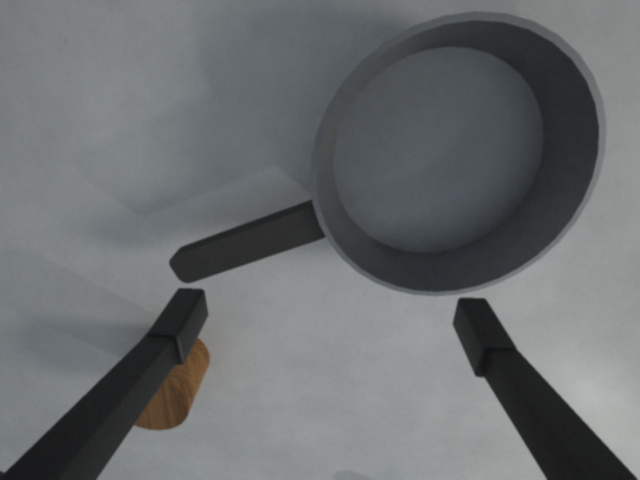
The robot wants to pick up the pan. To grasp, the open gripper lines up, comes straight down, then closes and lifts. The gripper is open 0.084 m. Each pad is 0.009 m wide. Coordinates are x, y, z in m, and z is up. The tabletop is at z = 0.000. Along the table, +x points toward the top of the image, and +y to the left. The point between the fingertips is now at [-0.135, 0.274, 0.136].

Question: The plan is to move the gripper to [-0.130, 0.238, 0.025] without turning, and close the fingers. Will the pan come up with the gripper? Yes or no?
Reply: No

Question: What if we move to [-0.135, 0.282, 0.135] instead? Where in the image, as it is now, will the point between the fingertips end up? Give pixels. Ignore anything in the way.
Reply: [306, 305]

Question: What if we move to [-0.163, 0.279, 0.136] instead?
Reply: [314, 366]

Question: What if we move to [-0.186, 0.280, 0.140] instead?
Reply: [313, 419]

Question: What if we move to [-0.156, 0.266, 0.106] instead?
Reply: [348, 304]
